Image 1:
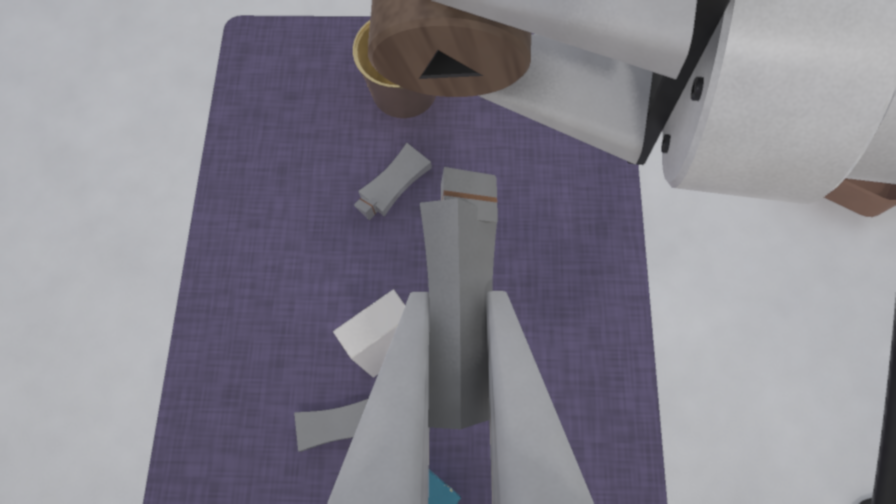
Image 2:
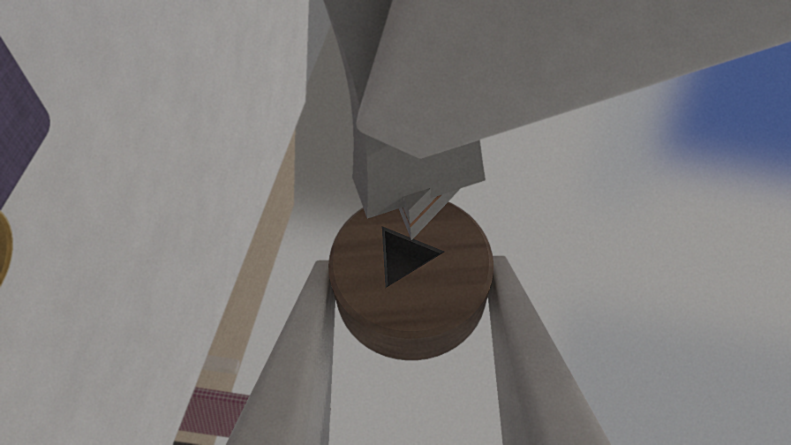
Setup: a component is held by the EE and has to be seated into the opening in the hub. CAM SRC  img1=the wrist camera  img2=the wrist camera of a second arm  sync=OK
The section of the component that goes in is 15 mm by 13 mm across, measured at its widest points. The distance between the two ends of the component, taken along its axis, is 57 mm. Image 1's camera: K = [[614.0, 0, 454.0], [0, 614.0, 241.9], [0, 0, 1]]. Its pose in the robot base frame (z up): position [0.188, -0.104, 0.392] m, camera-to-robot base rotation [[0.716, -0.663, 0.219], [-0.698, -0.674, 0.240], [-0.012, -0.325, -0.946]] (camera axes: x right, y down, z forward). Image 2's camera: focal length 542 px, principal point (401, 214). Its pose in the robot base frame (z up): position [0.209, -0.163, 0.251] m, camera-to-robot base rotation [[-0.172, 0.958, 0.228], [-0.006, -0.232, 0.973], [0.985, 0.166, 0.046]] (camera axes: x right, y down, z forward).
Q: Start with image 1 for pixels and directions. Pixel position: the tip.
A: (460, 175)
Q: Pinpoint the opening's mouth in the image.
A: (446, 68)
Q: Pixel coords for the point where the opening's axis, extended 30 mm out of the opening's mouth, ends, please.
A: (441, 183)
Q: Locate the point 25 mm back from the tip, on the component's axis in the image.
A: (461, 280)
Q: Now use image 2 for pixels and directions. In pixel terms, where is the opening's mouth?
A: (404, 254)
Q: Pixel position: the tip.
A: (419, 203)
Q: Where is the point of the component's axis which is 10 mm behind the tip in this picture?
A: (418, 173)
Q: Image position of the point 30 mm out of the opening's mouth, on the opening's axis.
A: (401, 179)
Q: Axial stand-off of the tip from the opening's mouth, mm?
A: 29 mm
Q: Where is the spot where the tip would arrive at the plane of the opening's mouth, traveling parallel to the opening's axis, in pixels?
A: (418, 272)
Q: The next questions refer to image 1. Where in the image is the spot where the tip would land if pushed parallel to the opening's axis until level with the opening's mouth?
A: (465, 61)
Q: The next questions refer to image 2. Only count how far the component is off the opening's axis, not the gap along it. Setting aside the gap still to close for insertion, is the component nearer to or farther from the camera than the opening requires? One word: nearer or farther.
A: nearer
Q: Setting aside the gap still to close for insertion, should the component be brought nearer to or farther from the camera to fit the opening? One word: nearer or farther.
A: farther
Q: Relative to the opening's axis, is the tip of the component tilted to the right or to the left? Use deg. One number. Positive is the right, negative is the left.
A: 2.1
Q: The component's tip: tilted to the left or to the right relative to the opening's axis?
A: Right
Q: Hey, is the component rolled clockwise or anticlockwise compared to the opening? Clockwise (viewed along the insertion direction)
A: Anticlockwise
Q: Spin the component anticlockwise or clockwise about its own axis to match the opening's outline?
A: Clockwise
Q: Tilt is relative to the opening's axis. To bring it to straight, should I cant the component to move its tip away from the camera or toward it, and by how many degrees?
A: Tip toward the camera, 3.0°
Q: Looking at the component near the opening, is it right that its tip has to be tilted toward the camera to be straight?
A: Yes
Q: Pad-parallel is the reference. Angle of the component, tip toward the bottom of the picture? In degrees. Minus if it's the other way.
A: -0.3
